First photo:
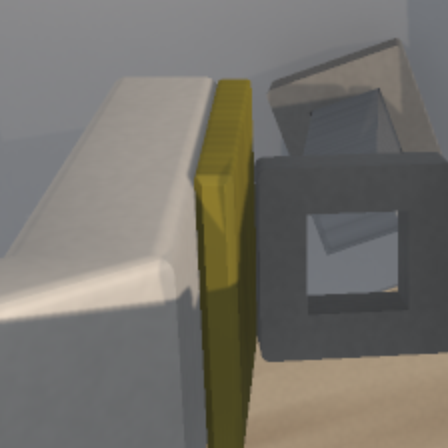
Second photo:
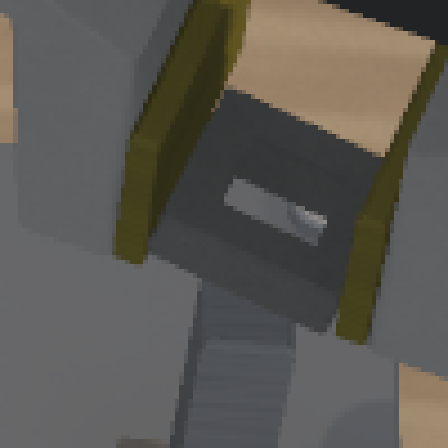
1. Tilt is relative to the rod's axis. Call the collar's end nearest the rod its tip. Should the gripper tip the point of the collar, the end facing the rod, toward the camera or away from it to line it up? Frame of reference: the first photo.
Toward the camera
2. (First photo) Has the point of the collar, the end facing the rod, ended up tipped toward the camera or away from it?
Away from it
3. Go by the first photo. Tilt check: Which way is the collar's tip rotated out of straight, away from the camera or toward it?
The tip is rotated 4° away from the camera.
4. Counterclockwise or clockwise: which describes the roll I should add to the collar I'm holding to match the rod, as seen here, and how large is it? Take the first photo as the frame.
Counterclockwise, 20°.
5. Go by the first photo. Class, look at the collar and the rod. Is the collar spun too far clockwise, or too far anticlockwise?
clockwise
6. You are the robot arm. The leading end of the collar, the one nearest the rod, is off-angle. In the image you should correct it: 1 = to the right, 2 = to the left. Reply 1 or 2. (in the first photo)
1
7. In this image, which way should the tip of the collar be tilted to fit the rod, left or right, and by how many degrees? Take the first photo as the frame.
Right, 9 degrees
